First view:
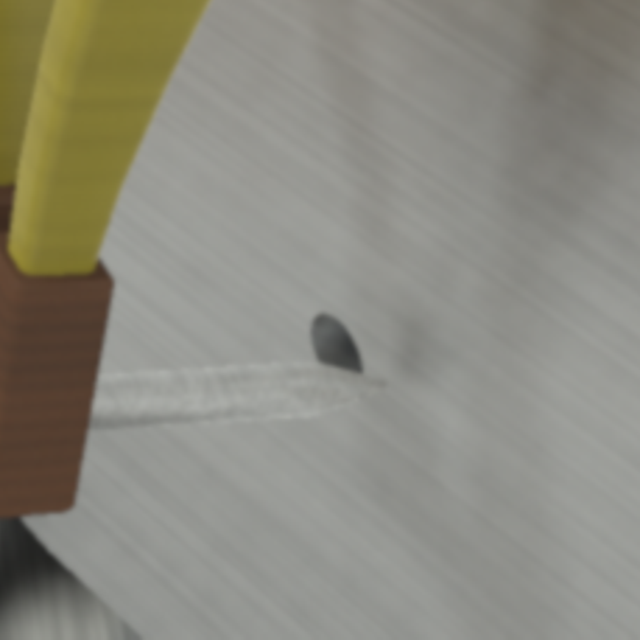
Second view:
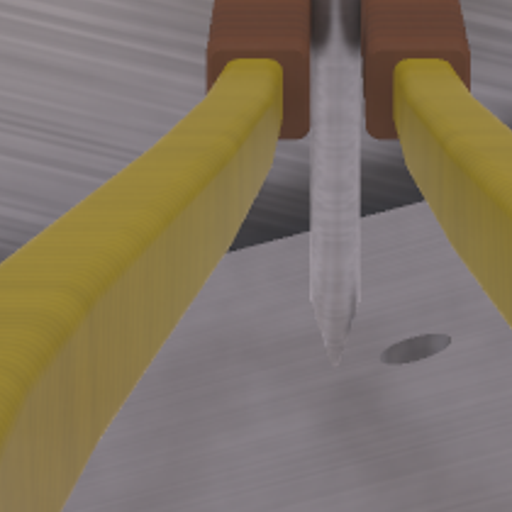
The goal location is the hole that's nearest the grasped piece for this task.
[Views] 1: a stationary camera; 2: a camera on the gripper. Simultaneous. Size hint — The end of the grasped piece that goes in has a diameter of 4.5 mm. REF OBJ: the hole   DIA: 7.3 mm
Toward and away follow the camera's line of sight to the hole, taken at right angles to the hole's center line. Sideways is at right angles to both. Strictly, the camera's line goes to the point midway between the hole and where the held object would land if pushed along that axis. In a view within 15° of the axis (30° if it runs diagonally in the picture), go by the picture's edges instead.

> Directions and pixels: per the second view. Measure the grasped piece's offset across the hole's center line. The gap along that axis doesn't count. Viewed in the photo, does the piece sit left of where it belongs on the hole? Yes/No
Yes

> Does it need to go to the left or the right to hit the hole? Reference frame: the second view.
right

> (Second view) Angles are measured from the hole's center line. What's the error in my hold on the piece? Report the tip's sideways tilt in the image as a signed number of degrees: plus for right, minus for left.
-14.0°

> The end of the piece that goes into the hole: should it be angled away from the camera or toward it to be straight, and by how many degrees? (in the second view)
Toward the camera, 14.4°

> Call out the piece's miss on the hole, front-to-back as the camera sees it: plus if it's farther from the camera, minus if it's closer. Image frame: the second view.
-1.0 mm

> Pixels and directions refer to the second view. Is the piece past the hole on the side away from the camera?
No
